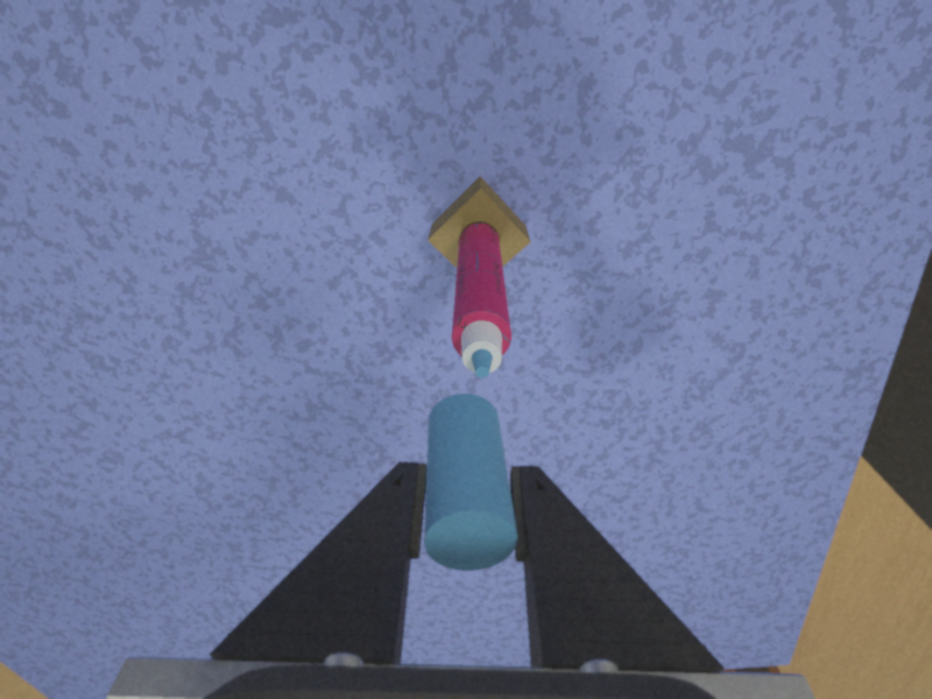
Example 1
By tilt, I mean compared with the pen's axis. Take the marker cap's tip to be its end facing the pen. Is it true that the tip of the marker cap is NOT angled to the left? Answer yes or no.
no
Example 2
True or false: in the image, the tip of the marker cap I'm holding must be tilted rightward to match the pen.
True
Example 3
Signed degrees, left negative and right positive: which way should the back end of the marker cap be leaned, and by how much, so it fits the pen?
-3°
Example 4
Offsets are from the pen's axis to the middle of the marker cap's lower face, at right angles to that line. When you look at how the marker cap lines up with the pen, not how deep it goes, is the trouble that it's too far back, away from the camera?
No
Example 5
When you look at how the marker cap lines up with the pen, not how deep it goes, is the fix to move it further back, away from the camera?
Yes
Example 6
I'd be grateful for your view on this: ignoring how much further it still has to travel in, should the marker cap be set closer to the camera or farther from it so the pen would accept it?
farther
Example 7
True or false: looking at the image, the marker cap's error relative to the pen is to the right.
False
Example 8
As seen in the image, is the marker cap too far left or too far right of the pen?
Too far left
